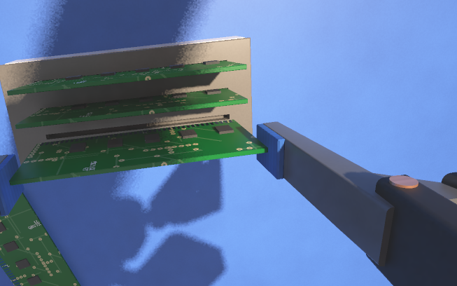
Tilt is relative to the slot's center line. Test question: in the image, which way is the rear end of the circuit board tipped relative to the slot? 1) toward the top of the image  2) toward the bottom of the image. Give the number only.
2
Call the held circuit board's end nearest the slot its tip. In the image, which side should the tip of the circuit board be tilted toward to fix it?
Right
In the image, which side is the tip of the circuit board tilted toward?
Left
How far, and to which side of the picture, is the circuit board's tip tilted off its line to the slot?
3° to the left
